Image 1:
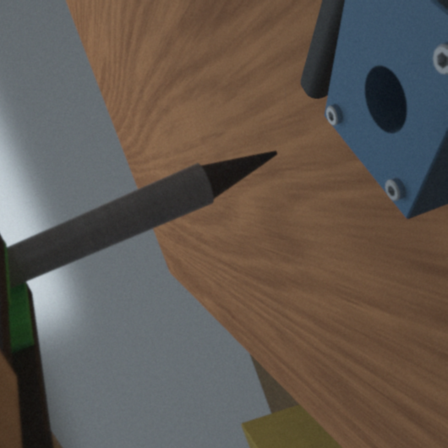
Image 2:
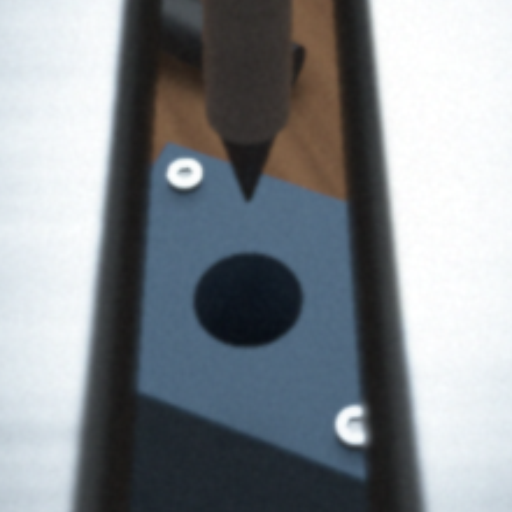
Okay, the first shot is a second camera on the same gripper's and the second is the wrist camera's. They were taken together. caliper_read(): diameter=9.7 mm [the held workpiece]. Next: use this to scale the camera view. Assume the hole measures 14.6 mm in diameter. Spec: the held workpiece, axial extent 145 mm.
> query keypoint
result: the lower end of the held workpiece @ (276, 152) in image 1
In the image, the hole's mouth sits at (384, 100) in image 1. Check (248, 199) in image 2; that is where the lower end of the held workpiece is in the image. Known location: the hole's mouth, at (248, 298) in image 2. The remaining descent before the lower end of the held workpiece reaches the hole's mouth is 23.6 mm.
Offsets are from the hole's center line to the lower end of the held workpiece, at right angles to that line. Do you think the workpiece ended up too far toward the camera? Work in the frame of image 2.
Yes
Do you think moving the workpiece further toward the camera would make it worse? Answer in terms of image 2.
Yes
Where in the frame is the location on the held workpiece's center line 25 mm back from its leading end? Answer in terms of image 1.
(165, 200)
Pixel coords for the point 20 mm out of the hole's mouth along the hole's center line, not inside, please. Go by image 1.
(288, 141)
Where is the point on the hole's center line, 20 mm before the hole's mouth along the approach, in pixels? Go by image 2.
(248, 202)
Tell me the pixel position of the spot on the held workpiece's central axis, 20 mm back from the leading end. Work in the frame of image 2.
(247, 85)
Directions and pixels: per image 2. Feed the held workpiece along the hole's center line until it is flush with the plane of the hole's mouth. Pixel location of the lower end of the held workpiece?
(248, 314)
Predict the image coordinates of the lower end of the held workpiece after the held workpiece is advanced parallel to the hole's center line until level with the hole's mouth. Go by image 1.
(391, 103)
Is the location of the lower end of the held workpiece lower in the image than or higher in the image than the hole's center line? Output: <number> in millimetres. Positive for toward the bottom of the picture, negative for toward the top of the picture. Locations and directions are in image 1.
1.1
